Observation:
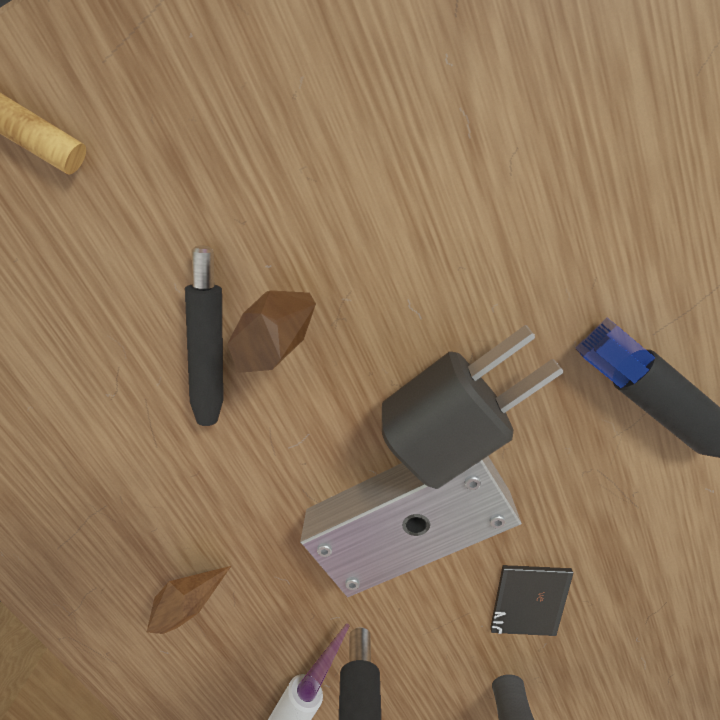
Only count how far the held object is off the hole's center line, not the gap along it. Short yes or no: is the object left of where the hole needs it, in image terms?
Yes

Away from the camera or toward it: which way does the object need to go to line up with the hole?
toward

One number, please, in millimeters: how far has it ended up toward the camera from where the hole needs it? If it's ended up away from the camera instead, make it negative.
-10 mm

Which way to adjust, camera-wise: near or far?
Near.

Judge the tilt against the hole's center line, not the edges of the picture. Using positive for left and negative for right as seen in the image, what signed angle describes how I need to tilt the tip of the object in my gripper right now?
-2°
